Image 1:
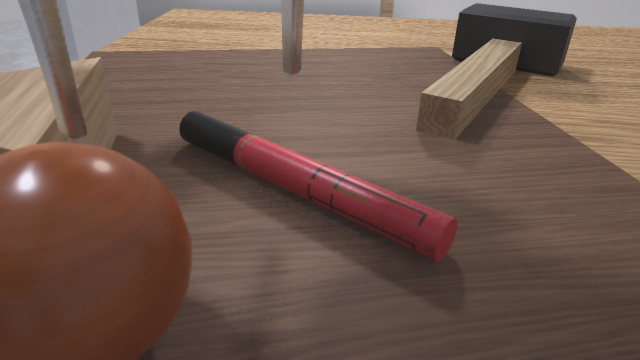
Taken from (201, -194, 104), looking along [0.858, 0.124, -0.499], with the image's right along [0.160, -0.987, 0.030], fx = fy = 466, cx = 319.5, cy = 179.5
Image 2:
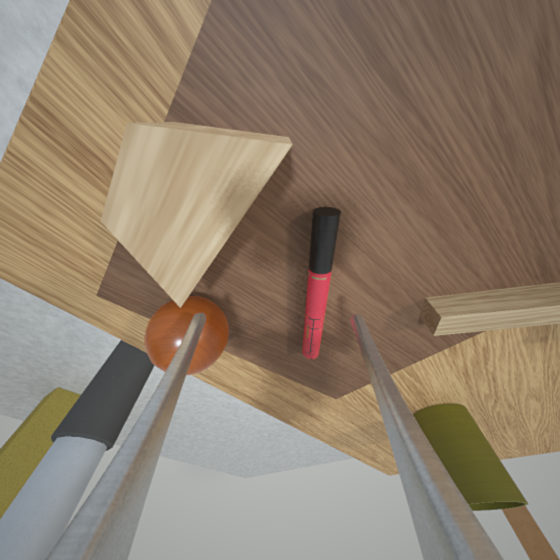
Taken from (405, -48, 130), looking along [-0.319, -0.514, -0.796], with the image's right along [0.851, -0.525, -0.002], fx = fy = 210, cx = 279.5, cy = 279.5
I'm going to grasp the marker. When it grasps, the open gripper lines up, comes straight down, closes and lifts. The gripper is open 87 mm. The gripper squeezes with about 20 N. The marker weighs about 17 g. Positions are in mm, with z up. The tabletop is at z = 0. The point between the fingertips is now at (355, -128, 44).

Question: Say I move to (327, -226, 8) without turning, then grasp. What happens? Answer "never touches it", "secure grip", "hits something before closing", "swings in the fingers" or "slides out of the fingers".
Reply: never touches it

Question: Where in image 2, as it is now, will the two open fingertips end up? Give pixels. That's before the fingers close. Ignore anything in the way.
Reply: (264, 356) and (349, 357)

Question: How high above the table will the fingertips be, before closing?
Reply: 8 mm
